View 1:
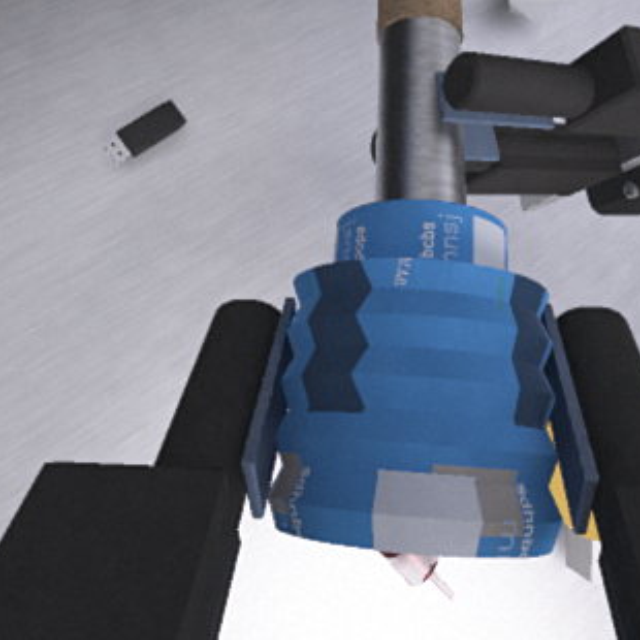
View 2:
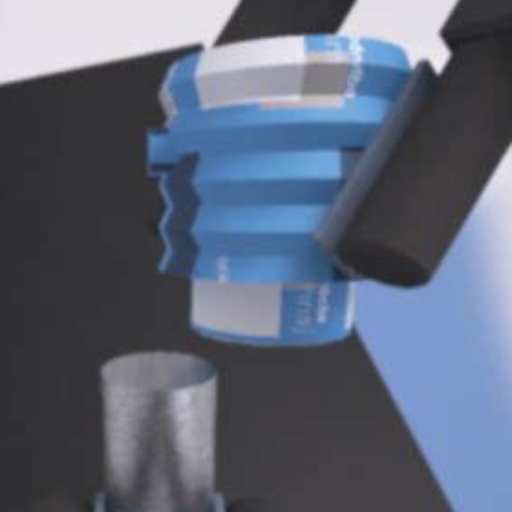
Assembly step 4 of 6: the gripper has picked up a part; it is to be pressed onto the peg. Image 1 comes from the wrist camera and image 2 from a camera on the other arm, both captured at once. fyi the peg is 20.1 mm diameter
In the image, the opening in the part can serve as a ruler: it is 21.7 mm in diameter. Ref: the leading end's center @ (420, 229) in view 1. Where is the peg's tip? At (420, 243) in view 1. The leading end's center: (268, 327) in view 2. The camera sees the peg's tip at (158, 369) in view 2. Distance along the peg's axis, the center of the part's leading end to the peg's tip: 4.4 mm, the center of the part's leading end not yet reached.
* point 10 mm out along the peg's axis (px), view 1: (420, 291)
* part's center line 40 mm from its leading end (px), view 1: (412, 493)
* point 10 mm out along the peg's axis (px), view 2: (158, 314)
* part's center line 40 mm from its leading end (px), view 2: (279, 102)
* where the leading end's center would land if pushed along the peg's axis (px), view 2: (266, 349)
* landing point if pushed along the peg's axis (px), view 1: (420, 205)
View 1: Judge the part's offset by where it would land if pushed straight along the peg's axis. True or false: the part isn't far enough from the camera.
True
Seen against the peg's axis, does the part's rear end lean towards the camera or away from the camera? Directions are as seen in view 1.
towards
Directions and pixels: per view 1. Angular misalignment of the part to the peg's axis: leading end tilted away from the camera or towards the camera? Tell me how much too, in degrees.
away, 2°
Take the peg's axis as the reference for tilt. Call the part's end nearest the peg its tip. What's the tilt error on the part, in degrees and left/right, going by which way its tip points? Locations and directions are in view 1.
2° right
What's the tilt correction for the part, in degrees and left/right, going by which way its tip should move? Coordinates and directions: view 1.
2° left
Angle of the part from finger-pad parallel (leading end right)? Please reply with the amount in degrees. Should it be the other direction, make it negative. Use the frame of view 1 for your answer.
2
